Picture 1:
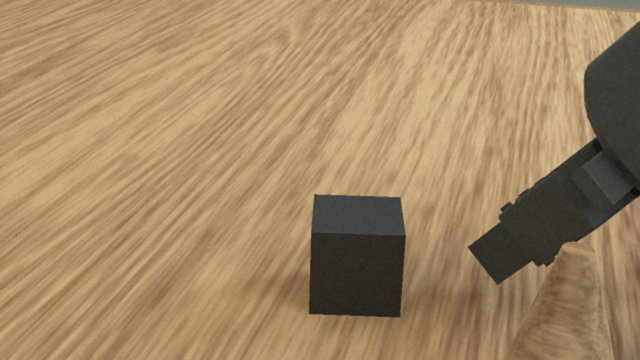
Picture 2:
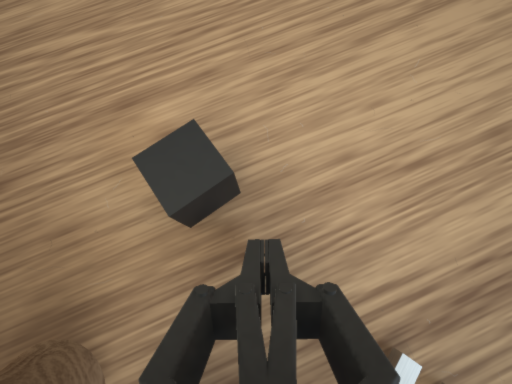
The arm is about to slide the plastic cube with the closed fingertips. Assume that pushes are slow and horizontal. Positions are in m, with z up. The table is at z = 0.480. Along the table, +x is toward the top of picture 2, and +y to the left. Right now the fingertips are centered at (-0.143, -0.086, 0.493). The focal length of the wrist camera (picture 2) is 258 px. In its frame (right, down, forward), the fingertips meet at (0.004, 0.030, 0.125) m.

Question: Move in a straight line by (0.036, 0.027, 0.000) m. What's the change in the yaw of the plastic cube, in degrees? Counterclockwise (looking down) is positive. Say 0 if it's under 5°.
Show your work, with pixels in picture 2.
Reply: The push goes from (264, 255) to (213, 185).
In picture 2, it goes mostly up.
The center of mass is at (192, 177).
The push's line passes right of the center of mass.
Pushing up, right of the center of mass, turns it counterclockwise.
Answer: 17
